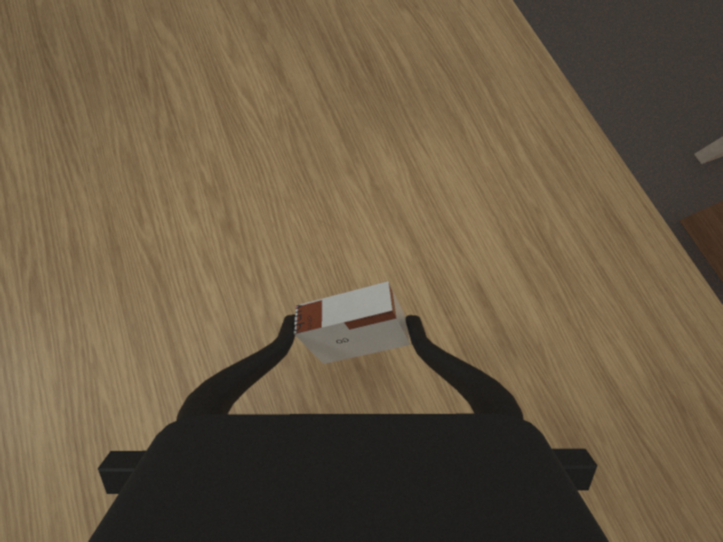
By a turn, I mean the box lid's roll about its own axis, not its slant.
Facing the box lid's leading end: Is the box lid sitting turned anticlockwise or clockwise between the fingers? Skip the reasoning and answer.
clockwise
